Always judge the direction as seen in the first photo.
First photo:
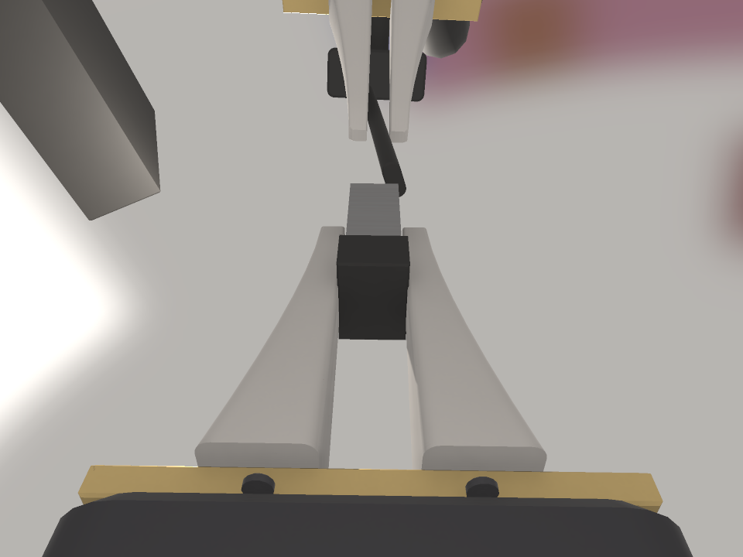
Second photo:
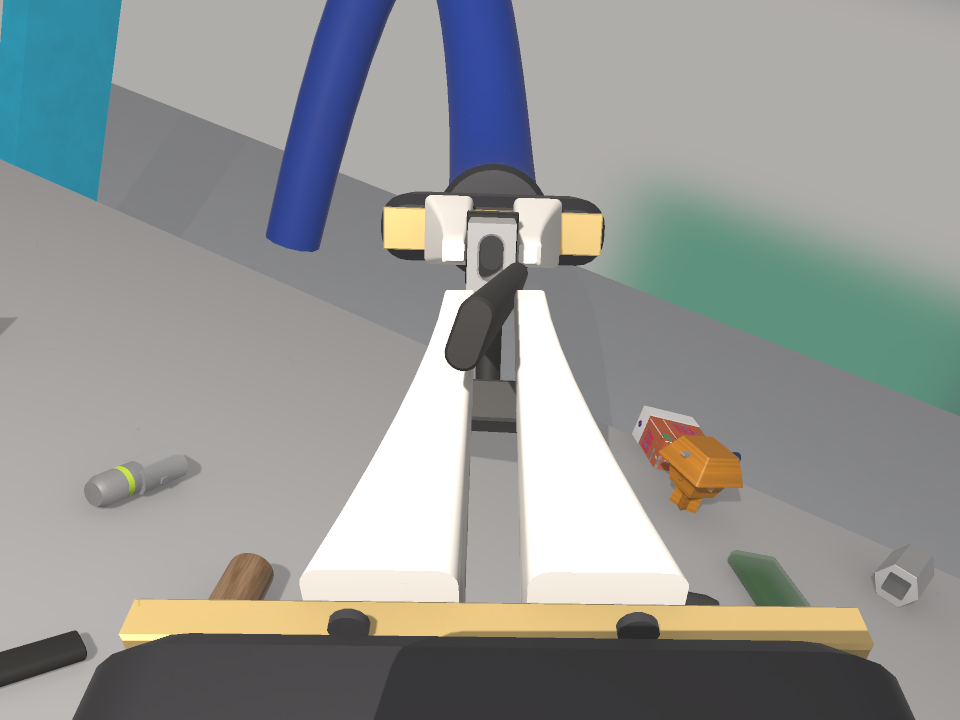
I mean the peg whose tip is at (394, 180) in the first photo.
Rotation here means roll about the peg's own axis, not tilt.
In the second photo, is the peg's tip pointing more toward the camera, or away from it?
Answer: Away

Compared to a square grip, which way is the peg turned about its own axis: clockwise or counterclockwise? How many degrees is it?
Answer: 20° counterclockwise

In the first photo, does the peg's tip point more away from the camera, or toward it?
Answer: Toward
